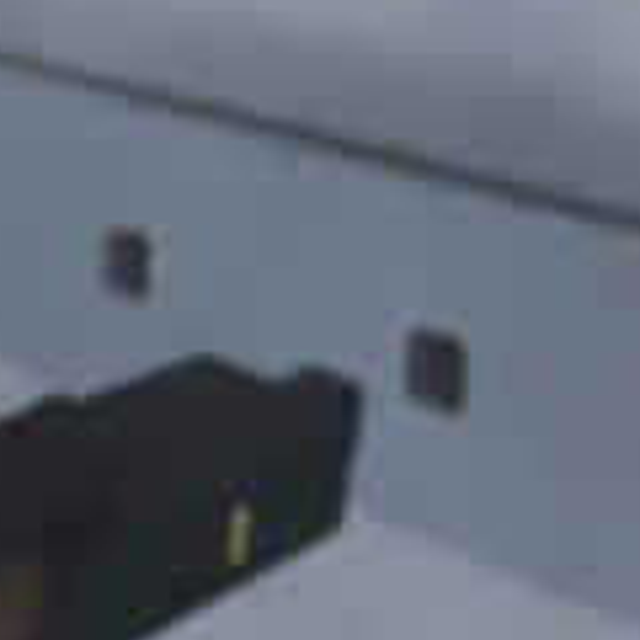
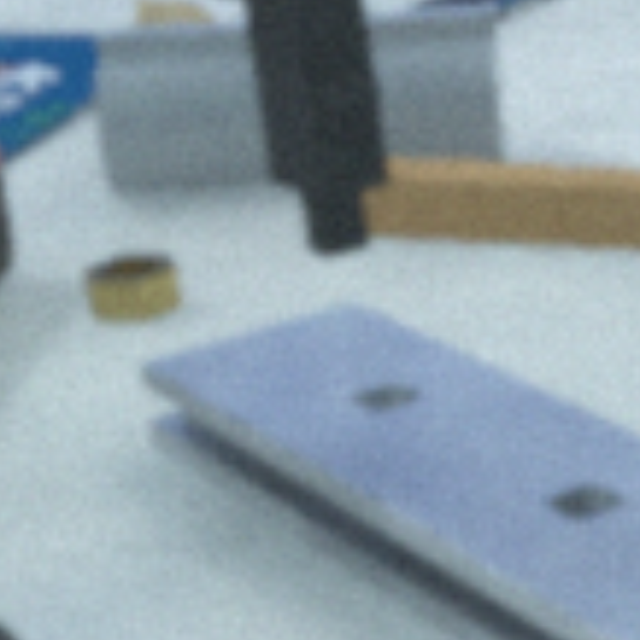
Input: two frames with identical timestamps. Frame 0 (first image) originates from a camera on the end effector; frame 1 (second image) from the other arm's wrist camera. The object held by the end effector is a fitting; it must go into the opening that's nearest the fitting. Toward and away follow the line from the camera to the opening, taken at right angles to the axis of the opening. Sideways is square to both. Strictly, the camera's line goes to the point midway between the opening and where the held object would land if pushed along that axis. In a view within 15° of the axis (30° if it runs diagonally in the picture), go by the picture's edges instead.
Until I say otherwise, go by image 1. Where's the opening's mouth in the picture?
[435, 371]
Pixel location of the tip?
[333, 409]
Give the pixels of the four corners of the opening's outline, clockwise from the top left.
[407, 321], [469, 341], [463, 422], [402, 399]
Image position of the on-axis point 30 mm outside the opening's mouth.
[208, 461]
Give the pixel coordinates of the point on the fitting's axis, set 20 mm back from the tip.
[173, 483]
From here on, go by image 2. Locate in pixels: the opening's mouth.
[386, 397]
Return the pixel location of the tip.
[339, 249]
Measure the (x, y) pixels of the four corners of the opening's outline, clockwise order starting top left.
[345, 397], [396, 381], [427, 397], [375, 413]
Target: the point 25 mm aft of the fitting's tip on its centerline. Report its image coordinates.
[309, 48]
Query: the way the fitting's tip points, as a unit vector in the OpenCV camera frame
[0.10, 0.97, 0.23]
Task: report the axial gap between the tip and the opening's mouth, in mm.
19.1 mm
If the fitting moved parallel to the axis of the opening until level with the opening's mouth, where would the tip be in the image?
[354, 394]
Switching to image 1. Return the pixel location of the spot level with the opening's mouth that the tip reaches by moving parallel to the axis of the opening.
[467, 355]
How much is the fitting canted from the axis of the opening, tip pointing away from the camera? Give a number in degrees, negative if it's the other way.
+4
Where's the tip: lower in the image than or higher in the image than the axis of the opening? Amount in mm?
Higher, 0.2 mm
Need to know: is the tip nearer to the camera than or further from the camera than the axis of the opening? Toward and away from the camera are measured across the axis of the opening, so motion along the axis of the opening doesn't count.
Nearer
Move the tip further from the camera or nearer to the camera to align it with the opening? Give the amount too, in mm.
Further, 4.3 mm
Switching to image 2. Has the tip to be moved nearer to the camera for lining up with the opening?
Yes
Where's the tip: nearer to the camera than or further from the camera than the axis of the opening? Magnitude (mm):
Further, 2.0 mm
